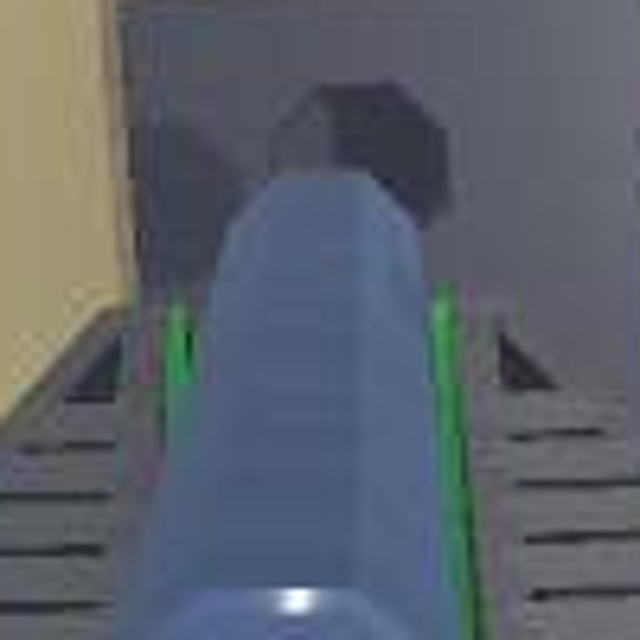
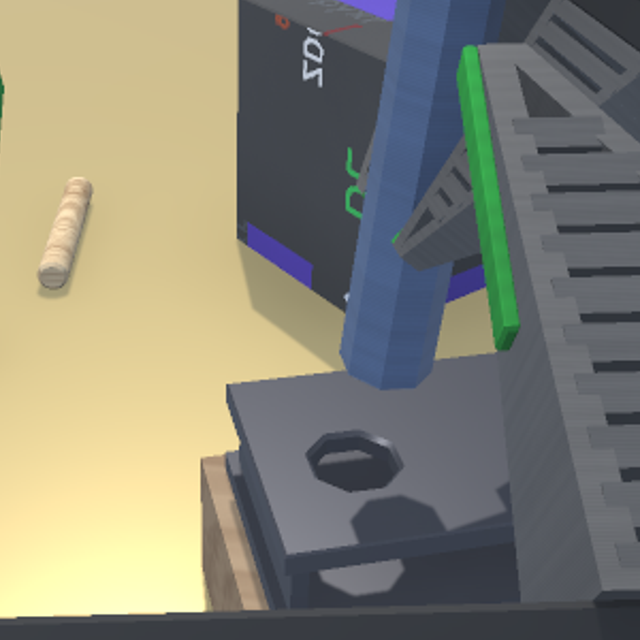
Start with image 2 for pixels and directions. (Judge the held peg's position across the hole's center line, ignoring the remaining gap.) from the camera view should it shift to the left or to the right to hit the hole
to the left
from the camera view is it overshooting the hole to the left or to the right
to the right
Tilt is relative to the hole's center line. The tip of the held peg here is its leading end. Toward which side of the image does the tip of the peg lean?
Left
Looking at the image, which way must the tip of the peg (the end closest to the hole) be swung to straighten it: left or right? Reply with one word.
right
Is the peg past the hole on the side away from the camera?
No
